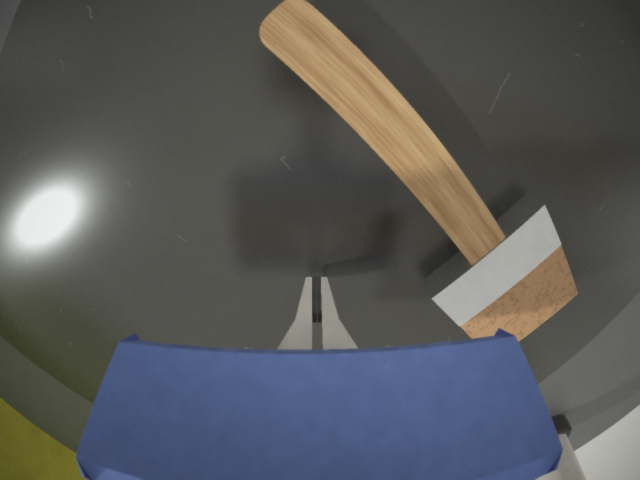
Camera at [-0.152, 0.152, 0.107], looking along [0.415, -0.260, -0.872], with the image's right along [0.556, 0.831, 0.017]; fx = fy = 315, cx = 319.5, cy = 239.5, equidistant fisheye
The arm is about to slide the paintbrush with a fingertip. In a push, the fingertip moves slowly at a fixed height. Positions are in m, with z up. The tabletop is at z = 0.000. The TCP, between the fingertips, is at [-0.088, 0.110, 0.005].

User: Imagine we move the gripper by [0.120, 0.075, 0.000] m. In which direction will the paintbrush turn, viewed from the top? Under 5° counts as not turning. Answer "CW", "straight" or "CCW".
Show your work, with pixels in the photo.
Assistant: The push goes from [316, 281] to [526, 347].
In the photo, it goes mostly right.
The center of mass is at [485, 247].
The push's line passes below the center of mass.
Pushing right, below the center of mass, turns it counterclockwise.
Answer: CCW

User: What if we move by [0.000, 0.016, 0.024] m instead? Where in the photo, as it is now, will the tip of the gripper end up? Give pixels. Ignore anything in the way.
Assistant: [356, 302]

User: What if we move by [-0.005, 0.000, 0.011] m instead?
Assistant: [309, 290]
